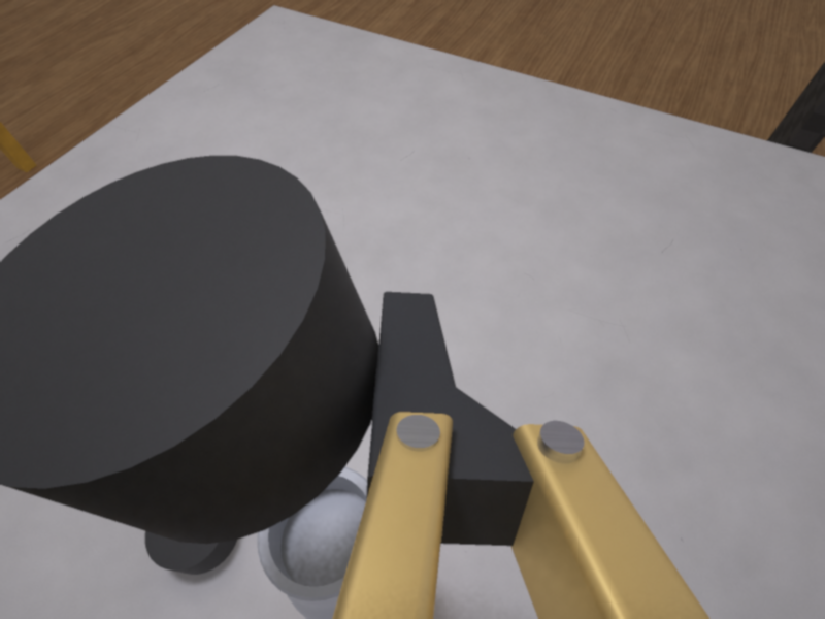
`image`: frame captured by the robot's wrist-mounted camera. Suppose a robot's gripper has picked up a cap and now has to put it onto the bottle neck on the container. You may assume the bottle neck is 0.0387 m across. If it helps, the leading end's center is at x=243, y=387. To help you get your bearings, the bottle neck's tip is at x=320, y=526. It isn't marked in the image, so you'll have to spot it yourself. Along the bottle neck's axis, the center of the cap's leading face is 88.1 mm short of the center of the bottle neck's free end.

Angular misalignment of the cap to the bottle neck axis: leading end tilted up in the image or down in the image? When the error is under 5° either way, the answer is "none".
none
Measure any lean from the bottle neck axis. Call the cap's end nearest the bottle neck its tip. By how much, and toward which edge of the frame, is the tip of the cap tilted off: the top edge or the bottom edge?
2° toward the top edge
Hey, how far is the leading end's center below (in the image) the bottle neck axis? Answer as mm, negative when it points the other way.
1
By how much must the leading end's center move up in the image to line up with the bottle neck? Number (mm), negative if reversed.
1
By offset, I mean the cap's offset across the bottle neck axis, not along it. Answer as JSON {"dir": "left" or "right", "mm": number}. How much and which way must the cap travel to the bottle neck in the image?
{"dir": "left", "mm": 5}
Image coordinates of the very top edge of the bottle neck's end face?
x=327, y=465
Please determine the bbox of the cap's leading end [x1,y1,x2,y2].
[107, 276, 381, 543]
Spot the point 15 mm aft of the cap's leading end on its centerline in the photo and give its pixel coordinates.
x=190, y=336
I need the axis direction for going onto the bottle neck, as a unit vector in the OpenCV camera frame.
[0.04, 0.61, 0.79]
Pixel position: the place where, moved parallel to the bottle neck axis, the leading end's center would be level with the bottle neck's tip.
x=336, y=529
